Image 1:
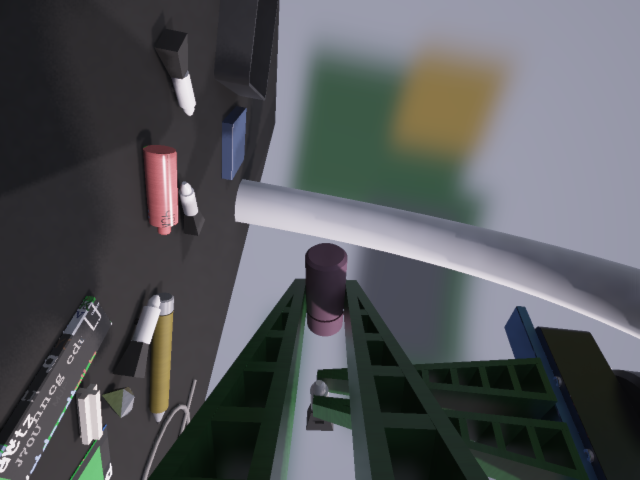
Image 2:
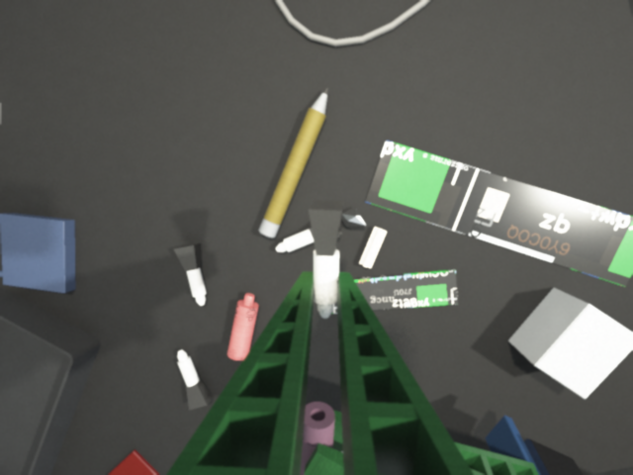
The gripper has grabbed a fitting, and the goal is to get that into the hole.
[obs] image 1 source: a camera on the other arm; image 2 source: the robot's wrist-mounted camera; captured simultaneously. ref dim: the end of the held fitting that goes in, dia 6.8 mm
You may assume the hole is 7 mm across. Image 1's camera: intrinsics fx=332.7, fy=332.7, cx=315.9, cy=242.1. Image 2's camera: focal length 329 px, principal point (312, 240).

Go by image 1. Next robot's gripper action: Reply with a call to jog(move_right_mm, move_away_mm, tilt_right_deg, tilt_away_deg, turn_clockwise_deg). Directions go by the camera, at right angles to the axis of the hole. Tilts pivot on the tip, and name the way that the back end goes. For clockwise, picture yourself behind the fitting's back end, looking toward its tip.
jog(2.3, 0.7, -1, -2, 0)
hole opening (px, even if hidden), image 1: (324, 321)
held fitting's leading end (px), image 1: (319, 382)
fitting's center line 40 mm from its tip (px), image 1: (319, 415)
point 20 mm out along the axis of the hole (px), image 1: (324, 348)
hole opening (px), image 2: (317, 414)
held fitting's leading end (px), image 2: (325, 316)
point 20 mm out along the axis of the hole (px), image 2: (319, 378)
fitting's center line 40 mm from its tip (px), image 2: (326, 223)
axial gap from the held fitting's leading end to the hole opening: 50.0 mm
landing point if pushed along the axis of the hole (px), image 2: (320, 411)
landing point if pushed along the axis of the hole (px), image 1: (319, 322)
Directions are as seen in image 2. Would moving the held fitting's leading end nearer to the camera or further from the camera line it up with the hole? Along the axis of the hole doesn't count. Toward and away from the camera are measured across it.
nearer
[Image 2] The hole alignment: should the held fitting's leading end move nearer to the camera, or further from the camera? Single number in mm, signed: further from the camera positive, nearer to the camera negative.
-2.2
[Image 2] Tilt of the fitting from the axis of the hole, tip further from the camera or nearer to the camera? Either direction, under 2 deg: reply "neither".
neither
